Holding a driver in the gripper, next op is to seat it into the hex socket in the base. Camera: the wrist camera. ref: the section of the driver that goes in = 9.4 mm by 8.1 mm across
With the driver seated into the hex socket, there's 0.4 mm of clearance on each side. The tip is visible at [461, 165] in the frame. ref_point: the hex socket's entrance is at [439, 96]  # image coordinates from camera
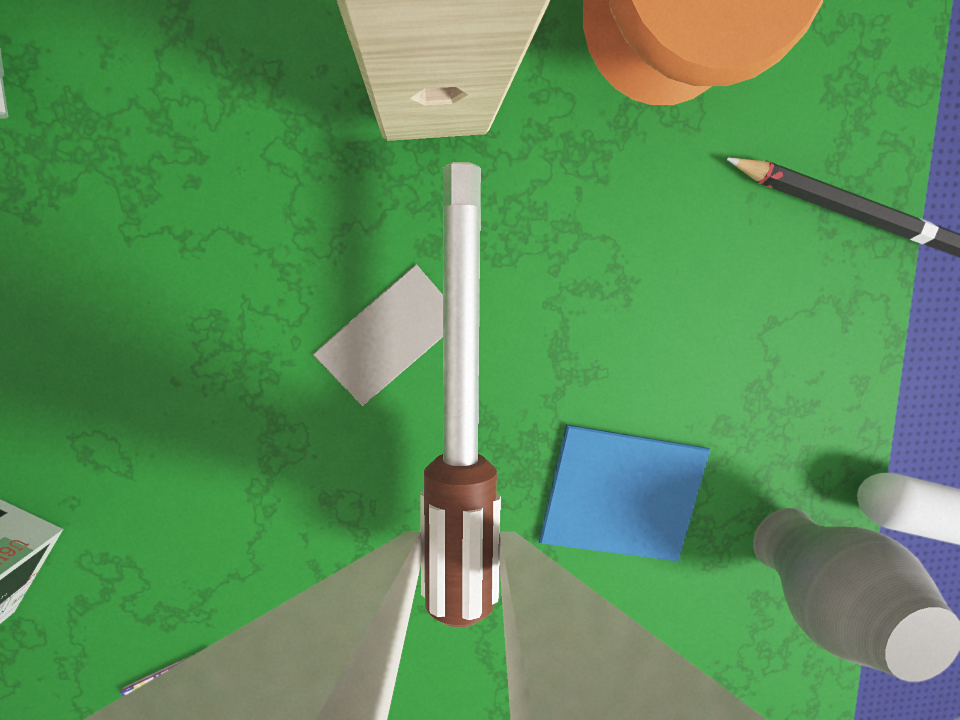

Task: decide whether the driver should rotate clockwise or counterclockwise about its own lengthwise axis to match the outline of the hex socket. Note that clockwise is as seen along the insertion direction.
Clockwise
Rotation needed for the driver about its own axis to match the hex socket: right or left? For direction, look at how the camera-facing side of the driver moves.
Right
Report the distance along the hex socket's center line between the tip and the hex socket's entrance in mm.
9.4 mm
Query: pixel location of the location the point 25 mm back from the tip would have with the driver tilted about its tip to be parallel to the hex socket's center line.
[471, 268]
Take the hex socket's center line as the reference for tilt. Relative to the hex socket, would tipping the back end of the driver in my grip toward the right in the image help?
Yes
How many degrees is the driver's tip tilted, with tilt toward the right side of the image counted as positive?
5.7°
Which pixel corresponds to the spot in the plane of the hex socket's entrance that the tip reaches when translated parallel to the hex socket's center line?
[458, 125]
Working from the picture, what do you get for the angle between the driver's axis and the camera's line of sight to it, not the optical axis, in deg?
78.1
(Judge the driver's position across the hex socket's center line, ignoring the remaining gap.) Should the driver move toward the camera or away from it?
toward
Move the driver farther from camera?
No
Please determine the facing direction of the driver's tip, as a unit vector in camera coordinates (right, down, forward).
[0.01, -0.99, -0.16]
